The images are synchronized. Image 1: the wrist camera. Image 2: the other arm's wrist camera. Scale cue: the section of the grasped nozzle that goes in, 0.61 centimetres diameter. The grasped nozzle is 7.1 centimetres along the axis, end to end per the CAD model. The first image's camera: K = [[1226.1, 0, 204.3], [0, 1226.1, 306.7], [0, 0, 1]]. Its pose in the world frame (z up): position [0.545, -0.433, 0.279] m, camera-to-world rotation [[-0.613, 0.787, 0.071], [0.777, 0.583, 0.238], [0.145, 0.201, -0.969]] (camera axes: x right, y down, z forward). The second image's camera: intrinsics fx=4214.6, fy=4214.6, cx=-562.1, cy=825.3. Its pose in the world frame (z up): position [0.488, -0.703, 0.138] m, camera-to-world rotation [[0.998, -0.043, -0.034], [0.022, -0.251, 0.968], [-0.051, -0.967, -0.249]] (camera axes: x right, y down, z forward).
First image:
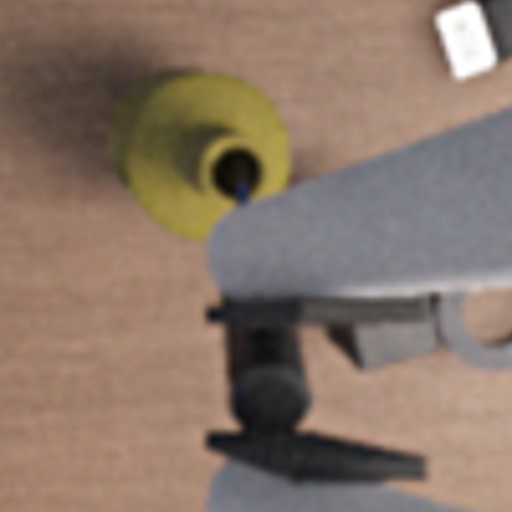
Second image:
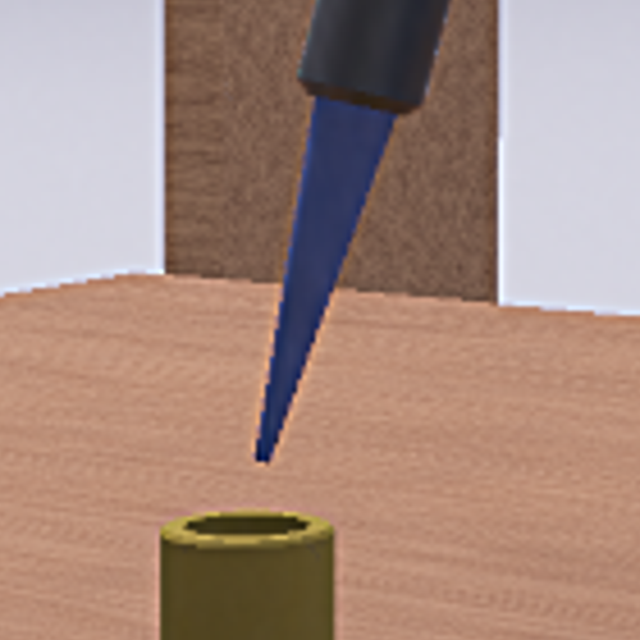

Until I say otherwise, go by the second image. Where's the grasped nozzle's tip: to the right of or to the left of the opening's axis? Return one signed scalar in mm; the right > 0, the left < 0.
1.1

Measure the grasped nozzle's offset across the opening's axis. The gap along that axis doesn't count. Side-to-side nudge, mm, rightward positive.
-1.1 mm

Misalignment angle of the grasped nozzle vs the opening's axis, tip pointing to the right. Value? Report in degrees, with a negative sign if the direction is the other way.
-15

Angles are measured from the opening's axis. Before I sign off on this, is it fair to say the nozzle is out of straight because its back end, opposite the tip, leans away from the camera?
Yes

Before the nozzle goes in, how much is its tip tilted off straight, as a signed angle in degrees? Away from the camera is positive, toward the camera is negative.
-6°

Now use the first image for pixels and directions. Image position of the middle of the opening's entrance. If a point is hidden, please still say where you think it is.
[236, 173]

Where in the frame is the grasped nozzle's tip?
[240, 185]

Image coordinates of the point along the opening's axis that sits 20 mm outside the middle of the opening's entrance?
[259, 186]

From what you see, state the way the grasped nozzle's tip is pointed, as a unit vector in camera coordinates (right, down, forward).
[-0.02, -0.44, 0.90]

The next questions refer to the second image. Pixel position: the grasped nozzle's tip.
[261, 461]

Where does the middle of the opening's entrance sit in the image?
[246, 525]

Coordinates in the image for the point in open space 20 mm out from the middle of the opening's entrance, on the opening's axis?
[246, 255]

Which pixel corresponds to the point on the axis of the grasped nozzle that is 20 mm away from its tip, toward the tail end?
[332, 195]

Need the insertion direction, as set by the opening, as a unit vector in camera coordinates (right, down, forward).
[0.05, 0.97, 0.25]

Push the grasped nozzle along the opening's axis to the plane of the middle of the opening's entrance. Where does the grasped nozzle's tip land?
[261, 522]

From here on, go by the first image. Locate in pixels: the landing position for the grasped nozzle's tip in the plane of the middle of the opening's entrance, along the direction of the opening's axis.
[236, 182]

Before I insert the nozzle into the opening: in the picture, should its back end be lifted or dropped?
Lifted

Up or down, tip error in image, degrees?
Up 14°

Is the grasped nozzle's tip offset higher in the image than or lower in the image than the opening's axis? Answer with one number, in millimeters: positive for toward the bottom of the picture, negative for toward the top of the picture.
1.5

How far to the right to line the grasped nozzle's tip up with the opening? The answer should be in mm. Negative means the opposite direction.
0.1
